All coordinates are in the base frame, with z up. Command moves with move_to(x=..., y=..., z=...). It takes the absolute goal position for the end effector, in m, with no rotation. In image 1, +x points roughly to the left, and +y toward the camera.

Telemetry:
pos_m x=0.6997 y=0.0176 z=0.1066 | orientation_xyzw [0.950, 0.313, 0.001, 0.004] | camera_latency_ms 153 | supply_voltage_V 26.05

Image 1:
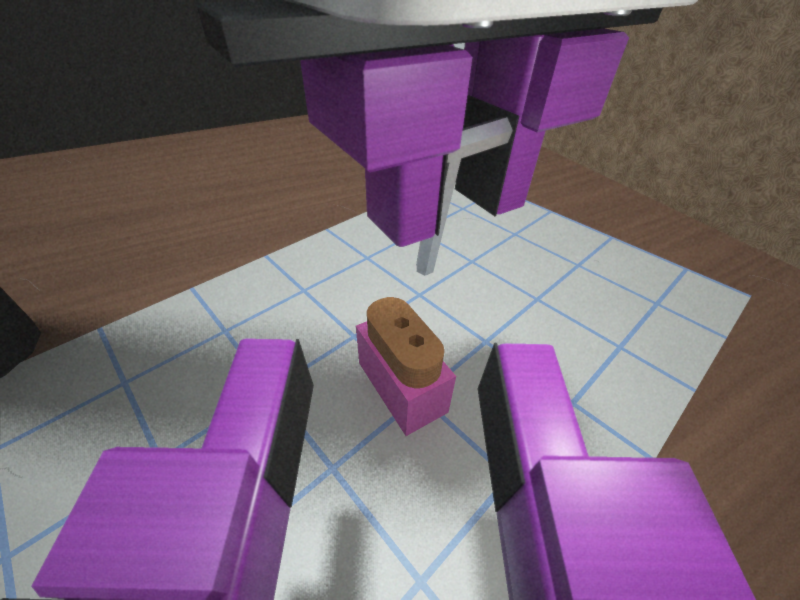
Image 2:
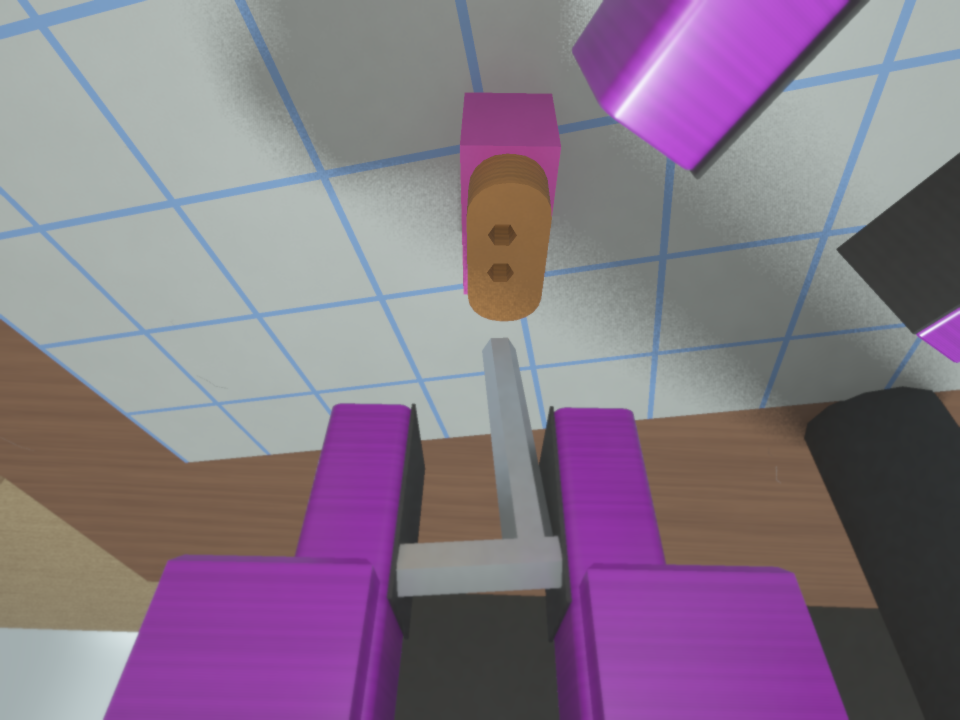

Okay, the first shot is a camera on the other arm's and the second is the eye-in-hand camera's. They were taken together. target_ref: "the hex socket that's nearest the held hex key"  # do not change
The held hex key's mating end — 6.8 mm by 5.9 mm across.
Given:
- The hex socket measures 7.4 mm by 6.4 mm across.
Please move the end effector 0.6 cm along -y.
move_to(x=0.6997, y=0.0116, z=0.1066)
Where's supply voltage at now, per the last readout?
26.05 V
